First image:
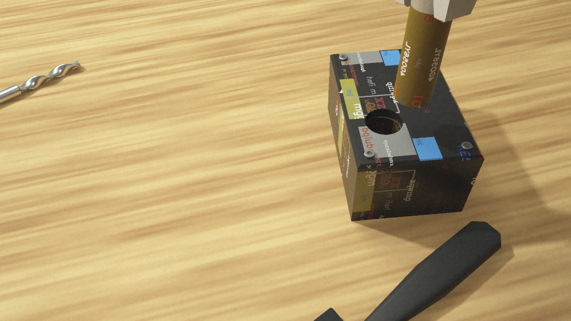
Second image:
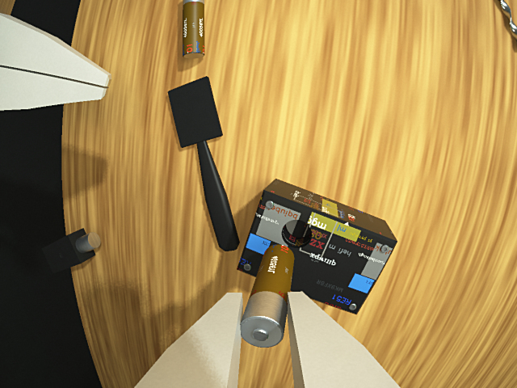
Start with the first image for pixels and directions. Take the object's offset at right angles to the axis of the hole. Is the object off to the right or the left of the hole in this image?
The right
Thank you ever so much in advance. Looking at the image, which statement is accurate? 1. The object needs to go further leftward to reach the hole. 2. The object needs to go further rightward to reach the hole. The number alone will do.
1
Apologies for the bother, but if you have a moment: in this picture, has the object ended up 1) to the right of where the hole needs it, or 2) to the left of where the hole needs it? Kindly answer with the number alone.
1
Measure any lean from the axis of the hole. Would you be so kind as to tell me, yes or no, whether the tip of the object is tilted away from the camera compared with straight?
No
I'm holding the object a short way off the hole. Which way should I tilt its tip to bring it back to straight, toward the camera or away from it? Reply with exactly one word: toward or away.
away
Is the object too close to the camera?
Yes.
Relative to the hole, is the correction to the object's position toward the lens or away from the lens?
Away from the lens
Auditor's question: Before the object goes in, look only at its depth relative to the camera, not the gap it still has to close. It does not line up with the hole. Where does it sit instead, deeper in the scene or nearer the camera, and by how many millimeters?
Nearer the camera, 0.8 mm
